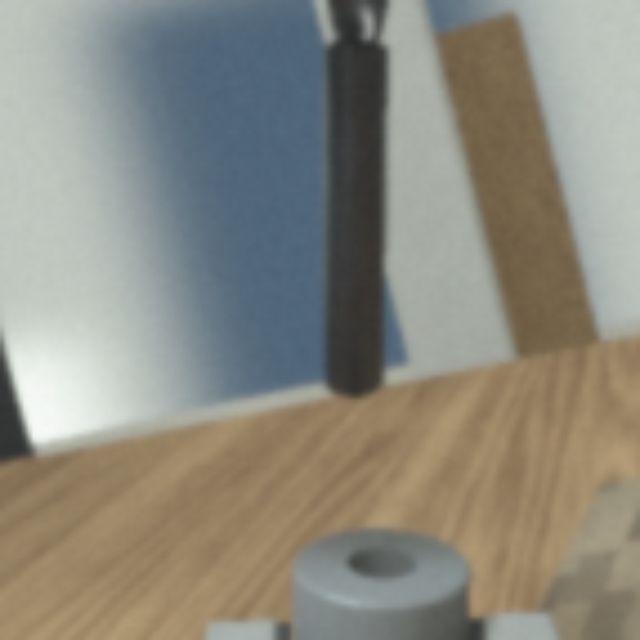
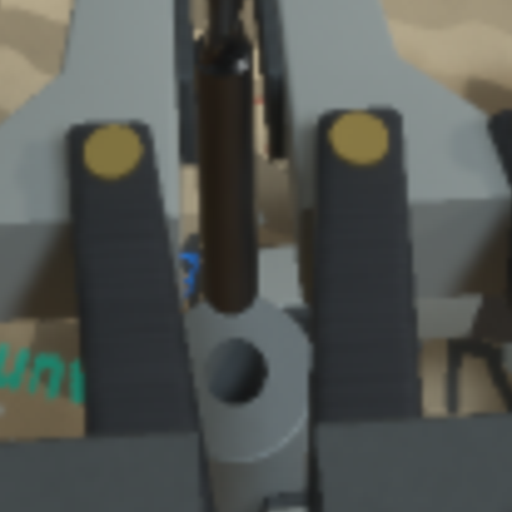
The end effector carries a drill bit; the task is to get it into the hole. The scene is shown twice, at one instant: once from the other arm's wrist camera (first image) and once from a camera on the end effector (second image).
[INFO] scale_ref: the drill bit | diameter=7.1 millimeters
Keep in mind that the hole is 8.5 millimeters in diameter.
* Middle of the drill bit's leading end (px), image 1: [353, 389]
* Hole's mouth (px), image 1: [382, 563]
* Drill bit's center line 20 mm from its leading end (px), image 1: [355, 221]
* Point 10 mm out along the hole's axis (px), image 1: [383, 483]
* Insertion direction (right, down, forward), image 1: [-0.01, 0.99, 0.15]
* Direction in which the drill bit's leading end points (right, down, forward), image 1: [-0.01, 0.98, 0.18]
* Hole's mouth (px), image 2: [235, 371]
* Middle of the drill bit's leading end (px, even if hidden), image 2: [230, 290]
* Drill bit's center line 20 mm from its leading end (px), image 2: [226, 174]
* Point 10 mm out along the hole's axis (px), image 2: [232, 320]
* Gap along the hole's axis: 21.2 mm
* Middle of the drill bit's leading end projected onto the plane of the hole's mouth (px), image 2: [238, 401]
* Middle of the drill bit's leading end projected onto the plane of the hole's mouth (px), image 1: [351, 561]
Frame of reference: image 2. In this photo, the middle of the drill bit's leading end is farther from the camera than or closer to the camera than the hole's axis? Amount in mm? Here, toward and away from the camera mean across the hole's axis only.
3.7 mm closer
